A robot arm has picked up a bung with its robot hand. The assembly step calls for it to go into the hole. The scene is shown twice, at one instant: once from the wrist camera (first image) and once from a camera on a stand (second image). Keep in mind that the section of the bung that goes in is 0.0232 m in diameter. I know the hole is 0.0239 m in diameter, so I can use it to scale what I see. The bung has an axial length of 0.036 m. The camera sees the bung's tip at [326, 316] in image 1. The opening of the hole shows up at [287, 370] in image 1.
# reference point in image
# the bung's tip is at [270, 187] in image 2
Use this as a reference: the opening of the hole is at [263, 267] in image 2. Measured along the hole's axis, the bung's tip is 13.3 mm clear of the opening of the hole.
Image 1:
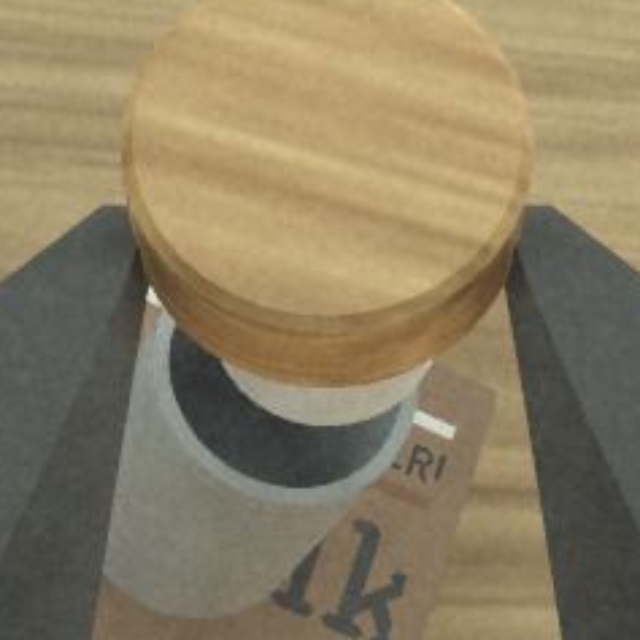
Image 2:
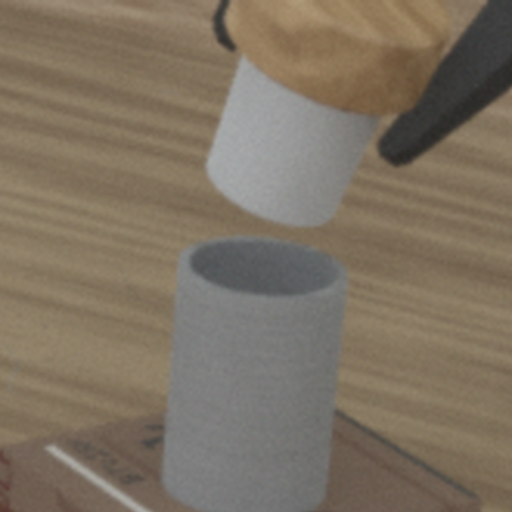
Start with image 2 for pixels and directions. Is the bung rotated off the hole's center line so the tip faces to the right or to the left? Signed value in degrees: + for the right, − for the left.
-16
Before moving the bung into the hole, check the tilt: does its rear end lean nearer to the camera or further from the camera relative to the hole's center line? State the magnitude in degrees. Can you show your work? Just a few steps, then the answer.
If it were straight, the bung would be seen about 71° from end-on
It's seen about 64° from end-on
Its rear end leans 71 - 64 = 7° nearer to the camera, so its tip points further from the camera
Answer: nearer, 7 degrees
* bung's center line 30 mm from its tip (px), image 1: [327, 171]
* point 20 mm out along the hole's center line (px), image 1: [349, 286]
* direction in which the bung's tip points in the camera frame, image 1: [0.00, 0.48, 0.88]
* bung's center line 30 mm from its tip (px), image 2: [339, 20]
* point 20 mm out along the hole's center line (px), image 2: [274, 146]
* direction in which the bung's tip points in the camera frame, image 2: [-0.37, 0.72, 0.59]
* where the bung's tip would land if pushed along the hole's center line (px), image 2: [263, 267]
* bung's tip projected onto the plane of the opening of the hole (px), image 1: [286, 370]
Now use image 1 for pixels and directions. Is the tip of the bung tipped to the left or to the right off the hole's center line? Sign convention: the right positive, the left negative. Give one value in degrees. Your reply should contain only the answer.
17
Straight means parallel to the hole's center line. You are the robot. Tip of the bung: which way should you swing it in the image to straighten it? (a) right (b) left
b
